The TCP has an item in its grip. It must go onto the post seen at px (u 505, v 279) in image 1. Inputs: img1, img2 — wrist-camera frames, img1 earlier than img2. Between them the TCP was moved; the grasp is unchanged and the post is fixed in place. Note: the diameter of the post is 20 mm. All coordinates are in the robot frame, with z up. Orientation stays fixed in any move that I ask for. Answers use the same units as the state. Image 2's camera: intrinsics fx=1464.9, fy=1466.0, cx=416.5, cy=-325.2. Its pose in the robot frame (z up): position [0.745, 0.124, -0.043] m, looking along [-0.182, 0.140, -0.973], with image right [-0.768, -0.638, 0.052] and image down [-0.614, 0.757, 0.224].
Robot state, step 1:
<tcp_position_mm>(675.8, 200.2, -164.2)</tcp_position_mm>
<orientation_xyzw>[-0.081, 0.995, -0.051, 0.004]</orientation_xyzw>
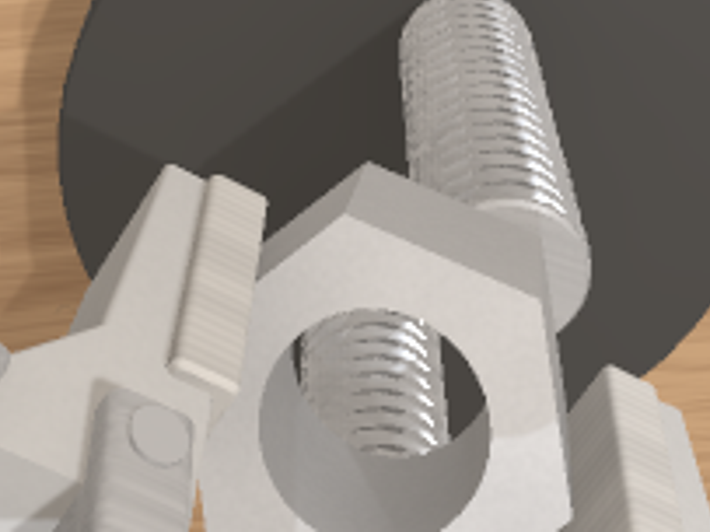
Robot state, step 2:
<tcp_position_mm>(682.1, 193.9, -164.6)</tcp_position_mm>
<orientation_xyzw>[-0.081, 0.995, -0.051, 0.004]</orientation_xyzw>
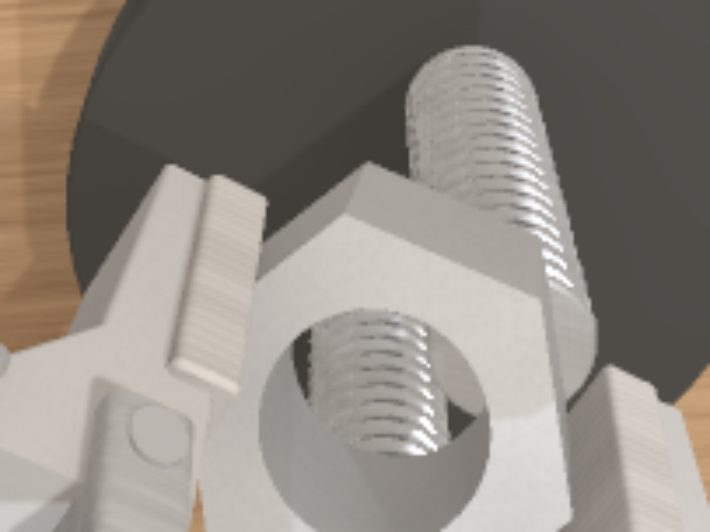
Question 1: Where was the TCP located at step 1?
(675.8, 200.2, -164.2)
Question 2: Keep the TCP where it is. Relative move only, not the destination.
(0.0, 0.0, 0.0)
